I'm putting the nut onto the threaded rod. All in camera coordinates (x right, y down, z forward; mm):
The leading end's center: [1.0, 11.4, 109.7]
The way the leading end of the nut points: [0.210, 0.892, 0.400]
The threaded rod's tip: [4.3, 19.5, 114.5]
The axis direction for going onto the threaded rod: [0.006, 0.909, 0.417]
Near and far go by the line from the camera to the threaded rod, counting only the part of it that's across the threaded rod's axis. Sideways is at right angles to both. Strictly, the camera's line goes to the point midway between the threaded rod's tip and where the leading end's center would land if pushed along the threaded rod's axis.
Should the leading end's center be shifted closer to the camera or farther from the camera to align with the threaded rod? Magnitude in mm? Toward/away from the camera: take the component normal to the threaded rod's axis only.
1.1 mm farther
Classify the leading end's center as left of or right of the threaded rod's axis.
left
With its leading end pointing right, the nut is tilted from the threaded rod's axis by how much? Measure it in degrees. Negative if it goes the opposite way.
12
